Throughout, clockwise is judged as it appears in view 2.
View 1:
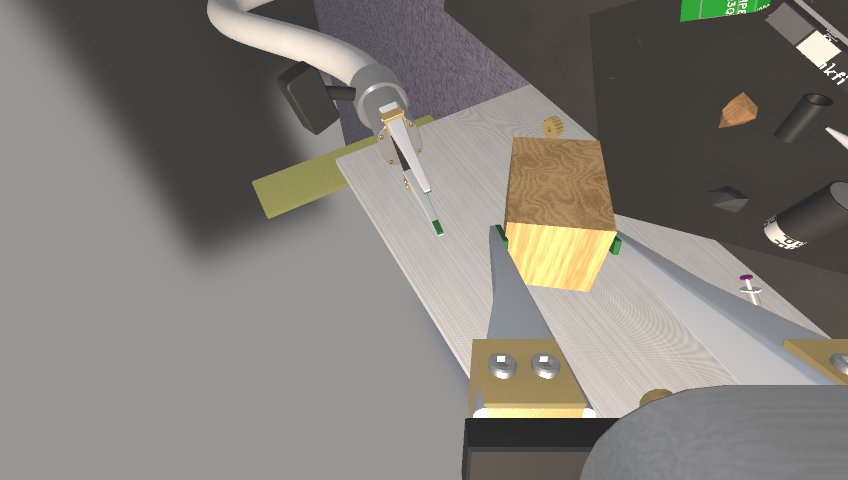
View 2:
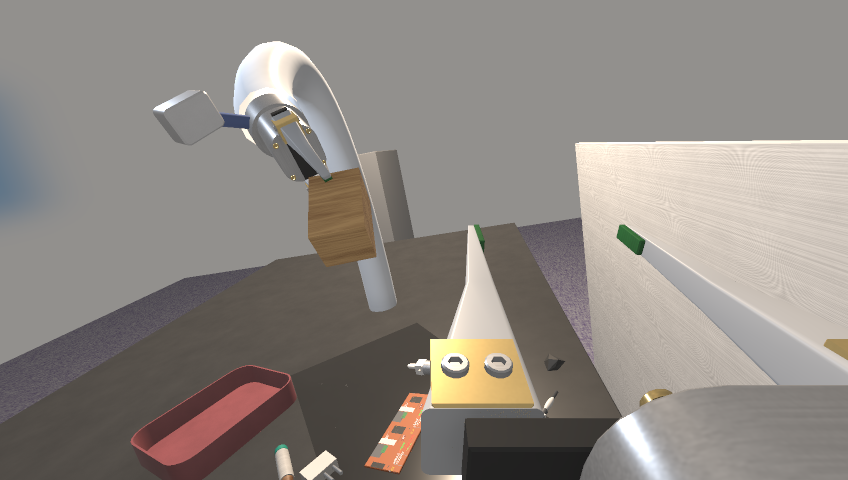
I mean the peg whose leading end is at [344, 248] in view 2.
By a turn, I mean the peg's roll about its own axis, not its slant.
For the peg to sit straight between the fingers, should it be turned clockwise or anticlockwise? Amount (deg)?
Anticlockwise, 5 deg

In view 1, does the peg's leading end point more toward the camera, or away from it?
Away
